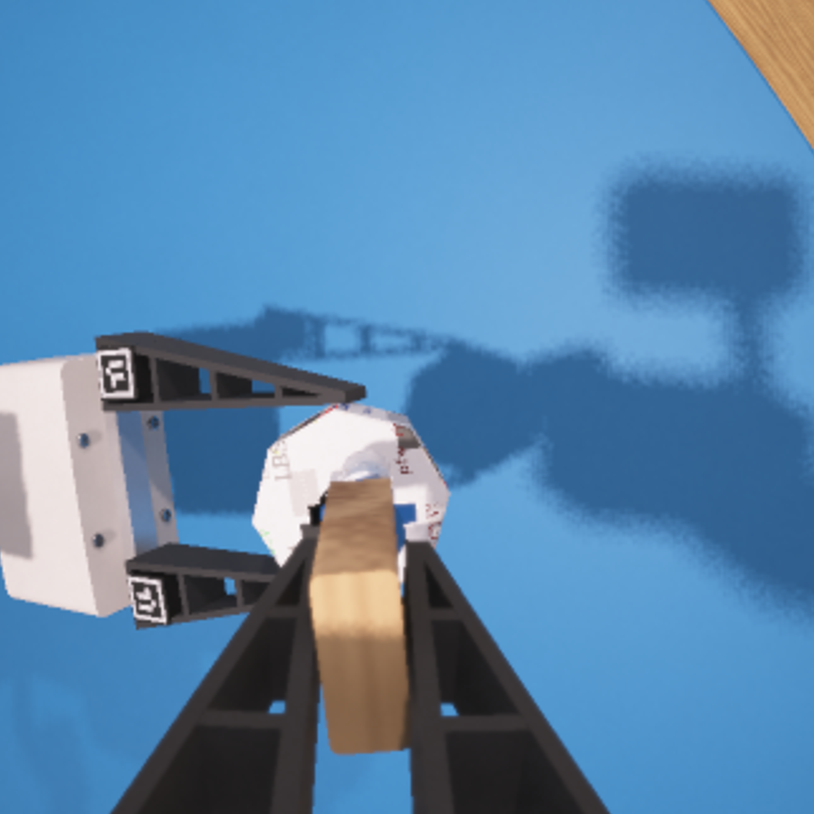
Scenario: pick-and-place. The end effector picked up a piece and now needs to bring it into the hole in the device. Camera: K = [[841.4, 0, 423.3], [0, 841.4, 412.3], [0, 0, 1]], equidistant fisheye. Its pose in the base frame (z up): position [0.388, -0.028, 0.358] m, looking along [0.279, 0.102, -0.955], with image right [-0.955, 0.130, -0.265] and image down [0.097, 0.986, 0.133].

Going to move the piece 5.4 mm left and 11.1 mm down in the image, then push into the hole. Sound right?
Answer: Not yet. Swing the piece's rear end 4° up in the image, pivoting on its tip. Roll it 4° counterclockwise, as seen from its rear end. Then make that move, and push it straight in.
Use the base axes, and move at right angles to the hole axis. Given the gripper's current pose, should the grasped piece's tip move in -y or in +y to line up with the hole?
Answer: +y
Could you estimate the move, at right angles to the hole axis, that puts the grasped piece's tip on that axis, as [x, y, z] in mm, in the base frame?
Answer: [6.4, 10.3, 2.2]
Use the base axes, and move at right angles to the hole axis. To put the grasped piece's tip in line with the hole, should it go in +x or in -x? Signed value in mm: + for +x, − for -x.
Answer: 6.4
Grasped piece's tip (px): [366, 474]
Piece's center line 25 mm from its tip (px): [365, 501]
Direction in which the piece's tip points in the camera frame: [-0.06, -0.16, 0.99]
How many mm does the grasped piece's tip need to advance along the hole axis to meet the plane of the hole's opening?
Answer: Hard to tell when looking along the axis: probably 3 to 25 mm. A side view would help.
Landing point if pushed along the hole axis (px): [366, 468]
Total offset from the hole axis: 12.3 mm
